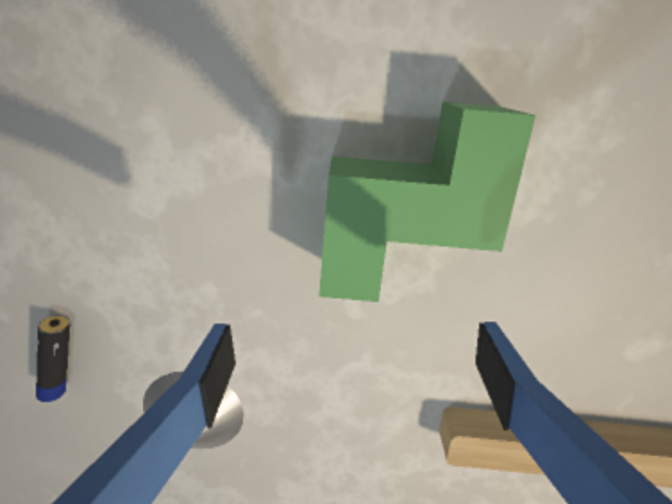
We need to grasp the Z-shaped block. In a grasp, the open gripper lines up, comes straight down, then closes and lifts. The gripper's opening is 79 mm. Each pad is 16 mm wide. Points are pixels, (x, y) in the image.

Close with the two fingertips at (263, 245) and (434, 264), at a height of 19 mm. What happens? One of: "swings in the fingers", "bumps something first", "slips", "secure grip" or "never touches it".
secure grip
